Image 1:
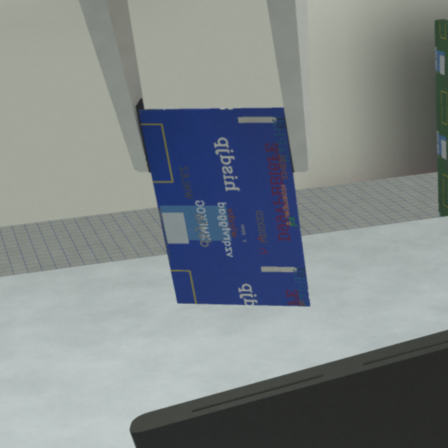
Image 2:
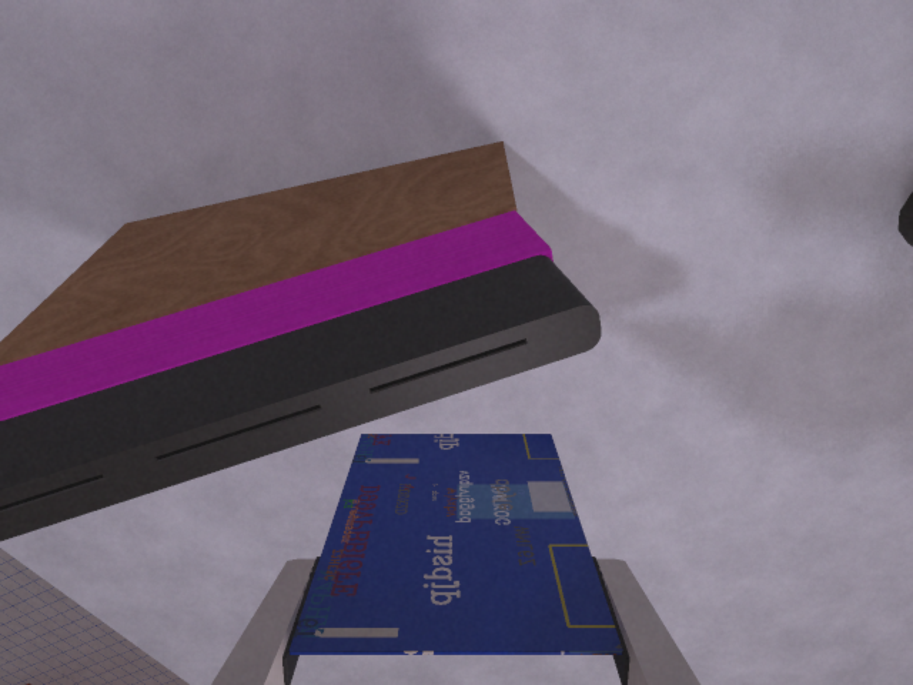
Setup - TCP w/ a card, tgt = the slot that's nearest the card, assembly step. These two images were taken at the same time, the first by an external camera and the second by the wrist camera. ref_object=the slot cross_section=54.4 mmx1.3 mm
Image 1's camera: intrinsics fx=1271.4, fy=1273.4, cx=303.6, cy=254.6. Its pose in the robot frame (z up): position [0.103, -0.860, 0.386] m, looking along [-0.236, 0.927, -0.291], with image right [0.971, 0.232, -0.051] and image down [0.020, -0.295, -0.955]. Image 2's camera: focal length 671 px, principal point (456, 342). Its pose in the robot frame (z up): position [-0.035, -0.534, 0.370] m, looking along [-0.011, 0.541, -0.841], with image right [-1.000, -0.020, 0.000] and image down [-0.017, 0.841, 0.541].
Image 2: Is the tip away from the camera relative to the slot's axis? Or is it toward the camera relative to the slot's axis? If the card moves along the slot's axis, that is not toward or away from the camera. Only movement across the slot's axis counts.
toward
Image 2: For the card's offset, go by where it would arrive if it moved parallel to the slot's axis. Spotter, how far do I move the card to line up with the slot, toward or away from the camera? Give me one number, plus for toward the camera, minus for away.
-2.9 mm
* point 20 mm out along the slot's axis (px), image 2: (463, 399)
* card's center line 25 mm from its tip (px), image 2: (456, 476)
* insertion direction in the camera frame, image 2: [-0.23, -0.48, 0.84]
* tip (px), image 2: (456, 435)
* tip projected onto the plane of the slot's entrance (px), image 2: (429, 365)
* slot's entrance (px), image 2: (449, 365)
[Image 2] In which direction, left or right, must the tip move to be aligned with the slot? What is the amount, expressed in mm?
right, 5.9 mm
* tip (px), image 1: (243, 304)
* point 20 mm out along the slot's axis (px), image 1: (242, 348)
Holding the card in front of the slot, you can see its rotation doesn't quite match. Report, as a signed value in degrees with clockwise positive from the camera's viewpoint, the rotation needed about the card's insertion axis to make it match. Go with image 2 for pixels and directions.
-14 degrees
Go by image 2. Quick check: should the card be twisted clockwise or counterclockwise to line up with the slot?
counterclockwise
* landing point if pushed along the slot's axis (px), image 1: (271, 391)
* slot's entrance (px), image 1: (257, 393)
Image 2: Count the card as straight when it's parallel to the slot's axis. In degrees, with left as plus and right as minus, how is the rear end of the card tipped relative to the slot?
+8°
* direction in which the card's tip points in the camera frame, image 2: [0.00, -0.28, 0.96]
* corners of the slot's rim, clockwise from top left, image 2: (373, 388), (522, 340), (522, 344), (374, 391)
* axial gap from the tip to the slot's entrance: 38.3 mm
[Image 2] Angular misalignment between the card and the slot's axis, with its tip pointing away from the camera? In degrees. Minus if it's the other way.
17
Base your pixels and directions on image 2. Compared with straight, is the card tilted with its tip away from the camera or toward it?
It's tilted with its tip away from the camera.
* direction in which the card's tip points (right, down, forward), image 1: [0.11, 0.83, 0.54]
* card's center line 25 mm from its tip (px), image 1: (234, 251)
